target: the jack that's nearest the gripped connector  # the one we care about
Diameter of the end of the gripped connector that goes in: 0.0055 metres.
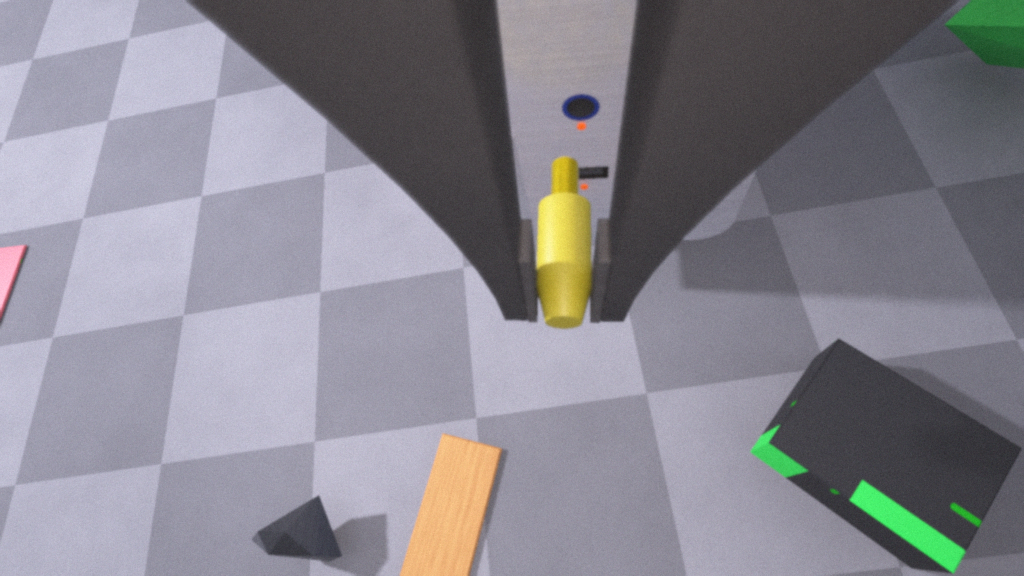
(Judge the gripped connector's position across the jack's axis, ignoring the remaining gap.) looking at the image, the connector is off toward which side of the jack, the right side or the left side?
the left side
